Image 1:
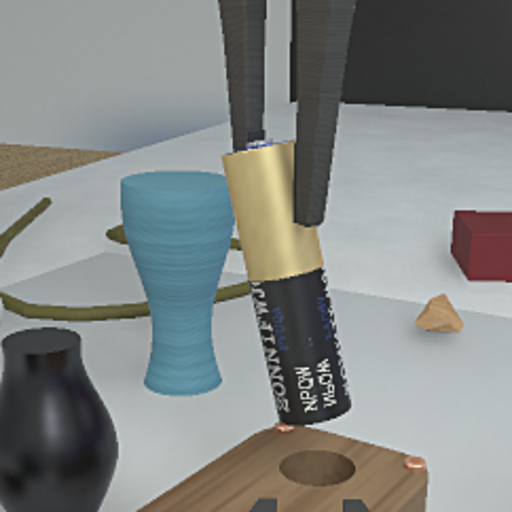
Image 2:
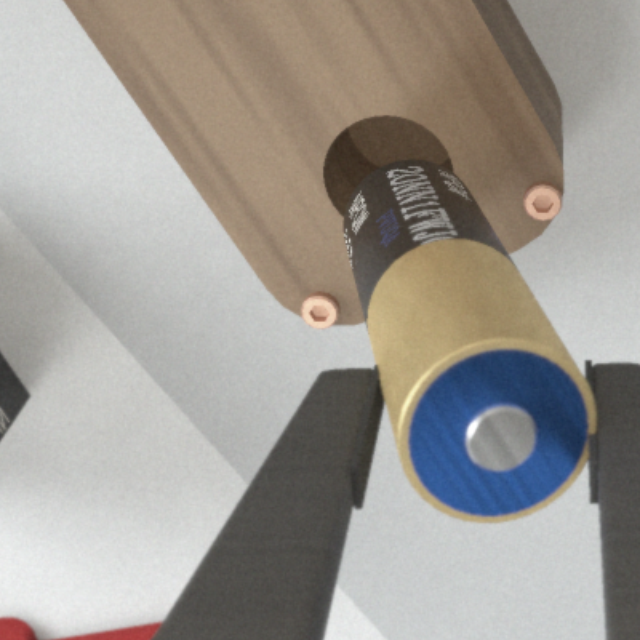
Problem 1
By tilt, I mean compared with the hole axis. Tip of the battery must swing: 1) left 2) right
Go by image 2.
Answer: 2
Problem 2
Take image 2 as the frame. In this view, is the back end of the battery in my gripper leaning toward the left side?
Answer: No
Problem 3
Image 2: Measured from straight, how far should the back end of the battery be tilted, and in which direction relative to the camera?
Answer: 11°, away from the camera
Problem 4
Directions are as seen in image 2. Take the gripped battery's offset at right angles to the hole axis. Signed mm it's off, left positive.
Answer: -4.6 mm
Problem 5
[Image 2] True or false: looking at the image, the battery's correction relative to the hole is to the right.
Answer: False
